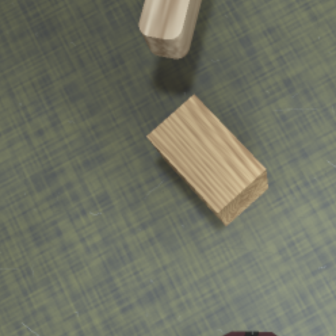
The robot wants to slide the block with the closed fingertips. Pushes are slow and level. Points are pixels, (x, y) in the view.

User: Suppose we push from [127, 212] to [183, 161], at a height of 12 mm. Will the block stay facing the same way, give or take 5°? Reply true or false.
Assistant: false
